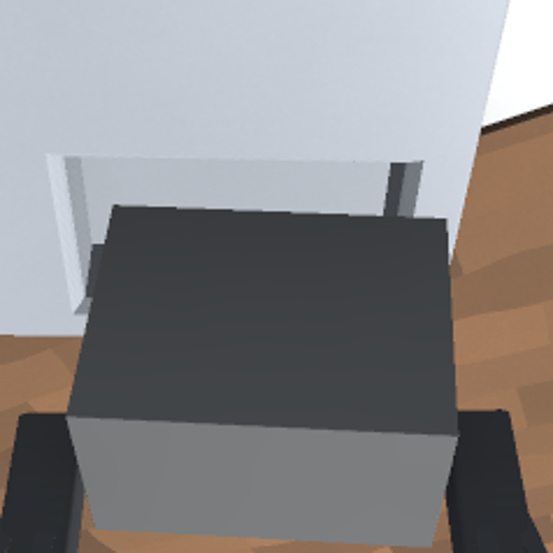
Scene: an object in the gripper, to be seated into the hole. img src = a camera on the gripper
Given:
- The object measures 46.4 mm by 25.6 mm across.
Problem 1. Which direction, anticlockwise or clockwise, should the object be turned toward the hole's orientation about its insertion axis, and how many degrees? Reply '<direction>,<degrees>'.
clockwise,2
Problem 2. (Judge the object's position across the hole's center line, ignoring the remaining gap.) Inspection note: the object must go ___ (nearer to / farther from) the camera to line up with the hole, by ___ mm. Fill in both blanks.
Nearer to, 2.8 mm
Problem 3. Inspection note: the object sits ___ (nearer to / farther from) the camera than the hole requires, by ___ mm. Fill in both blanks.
Farther from, 2.8 mm
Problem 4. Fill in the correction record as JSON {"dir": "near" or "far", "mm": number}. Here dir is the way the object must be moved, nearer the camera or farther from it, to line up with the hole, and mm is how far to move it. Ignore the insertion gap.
{"dir": "near", "mm": 2.8}
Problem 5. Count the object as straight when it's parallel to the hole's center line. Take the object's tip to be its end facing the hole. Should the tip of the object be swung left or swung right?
It should be swung left.
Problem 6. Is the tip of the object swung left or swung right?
It's swung right.
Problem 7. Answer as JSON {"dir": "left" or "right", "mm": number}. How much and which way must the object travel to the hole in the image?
{"dir": "left", "mm": 6.5}
